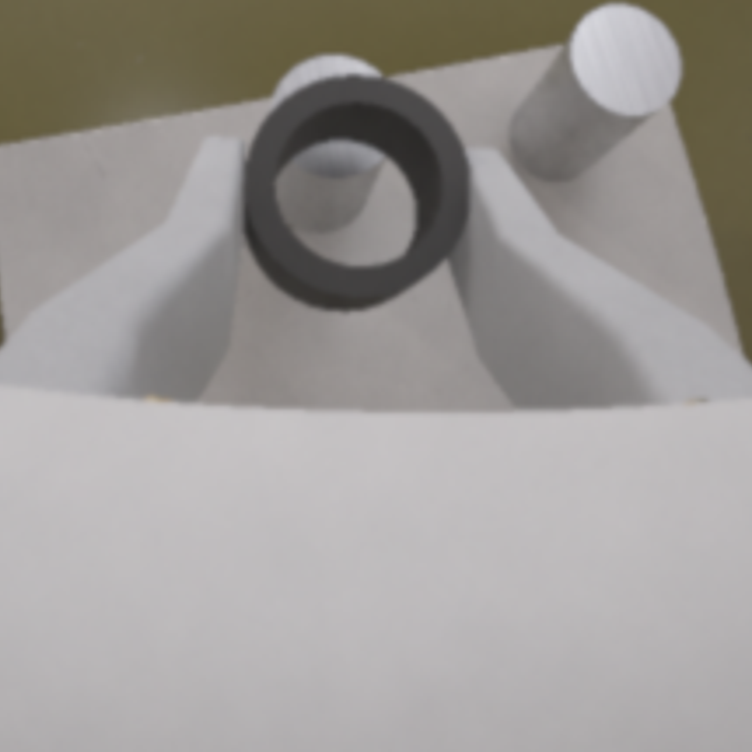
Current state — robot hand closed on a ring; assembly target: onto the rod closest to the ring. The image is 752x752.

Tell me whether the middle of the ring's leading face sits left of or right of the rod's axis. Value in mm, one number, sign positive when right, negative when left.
5.3
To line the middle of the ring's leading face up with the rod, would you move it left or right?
Left
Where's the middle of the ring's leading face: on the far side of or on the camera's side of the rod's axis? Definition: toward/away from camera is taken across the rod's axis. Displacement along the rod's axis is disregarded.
Camera's side
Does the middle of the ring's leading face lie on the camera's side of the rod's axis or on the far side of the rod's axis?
Camera's side
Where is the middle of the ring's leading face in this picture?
[342, 212]
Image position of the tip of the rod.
[335, 115]
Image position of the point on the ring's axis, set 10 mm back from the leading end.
[351, 197]
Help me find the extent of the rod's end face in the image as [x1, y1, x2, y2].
[270, 56, 398, 177]
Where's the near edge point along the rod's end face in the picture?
[318, 175]
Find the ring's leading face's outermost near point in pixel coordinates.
[316, 308]
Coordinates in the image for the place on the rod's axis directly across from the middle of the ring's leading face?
[338, 100]
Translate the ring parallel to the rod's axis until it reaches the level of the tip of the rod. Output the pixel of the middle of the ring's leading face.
[339, 222]
